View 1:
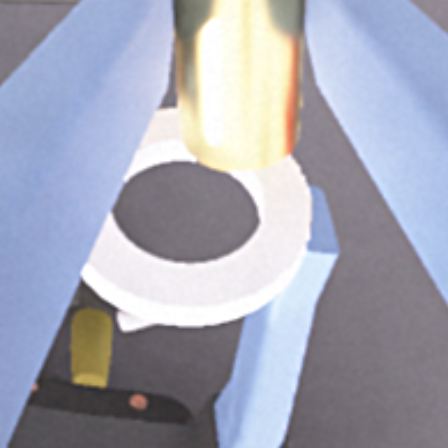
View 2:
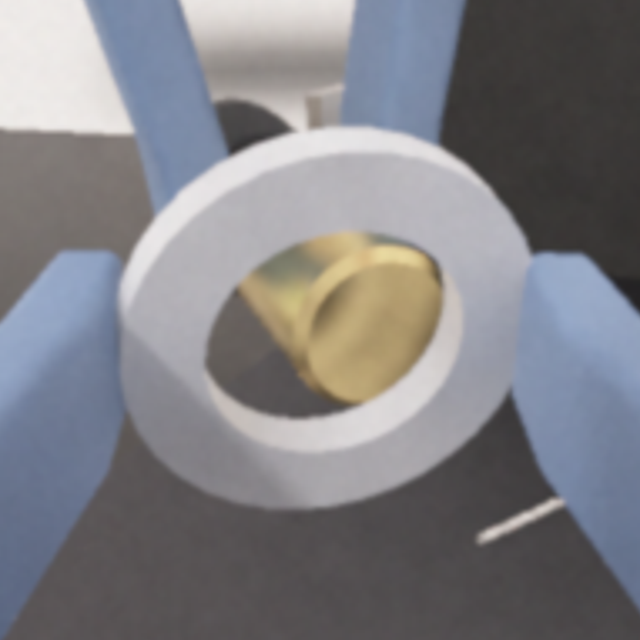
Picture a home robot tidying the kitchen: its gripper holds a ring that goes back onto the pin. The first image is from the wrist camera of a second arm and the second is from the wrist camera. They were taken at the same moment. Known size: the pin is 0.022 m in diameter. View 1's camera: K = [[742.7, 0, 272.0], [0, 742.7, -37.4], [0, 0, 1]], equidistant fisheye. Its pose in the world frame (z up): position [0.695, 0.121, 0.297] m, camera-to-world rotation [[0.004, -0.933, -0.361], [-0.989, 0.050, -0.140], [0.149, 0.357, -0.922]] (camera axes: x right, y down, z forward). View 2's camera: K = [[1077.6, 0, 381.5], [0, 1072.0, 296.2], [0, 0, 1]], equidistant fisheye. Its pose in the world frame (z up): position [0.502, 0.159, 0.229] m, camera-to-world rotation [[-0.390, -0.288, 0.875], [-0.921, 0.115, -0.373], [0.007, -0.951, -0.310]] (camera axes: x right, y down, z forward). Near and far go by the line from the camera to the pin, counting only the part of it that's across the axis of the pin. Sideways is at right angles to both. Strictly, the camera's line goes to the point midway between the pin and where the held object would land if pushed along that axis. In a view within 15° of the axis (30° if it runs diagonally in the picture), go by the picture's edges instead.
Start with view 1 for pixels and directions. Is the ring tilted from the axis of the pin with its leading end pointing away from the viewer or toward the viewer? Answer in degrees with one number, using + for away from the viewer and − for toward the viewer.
-9
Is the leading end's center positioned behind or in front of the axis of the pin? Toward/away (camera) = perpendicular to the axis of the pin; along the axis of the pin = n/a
In front
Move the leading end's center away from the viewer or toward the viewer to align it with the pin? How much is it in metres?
Away, 0.008 m
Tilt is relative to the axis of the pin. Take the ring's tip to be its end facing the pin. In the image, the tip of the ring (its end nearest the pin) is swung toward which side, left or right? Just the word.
right
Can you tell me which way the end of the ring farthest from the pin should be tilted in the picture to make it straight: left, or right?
Right
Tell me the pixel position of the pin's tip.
(239, 137)
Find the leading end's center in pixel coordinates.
(187, 198)
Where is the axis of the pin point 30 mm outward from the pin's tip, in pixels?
(241, 245)
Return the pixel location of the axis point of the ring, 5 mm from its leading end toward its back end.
(185, 213)
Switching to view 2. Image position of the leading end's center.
(323, 318)
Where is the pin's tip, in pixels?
(380, 334)
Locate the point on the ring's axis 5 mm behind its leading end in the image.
(334, 343)
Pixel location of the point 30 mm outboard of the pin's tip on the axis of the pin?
(495, 452)
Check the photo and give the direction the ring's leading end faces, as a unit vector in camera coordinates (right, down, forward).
[-0.30, -0.53, 0.80]
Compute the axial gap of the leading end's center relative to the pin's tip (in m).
0.008 m
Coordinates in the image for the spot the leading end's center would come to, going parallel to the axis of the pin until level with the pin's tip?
(299, 292)
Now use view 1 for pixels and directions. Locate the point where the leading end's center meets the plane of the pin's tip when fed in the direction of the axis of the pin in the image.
(184, 166)
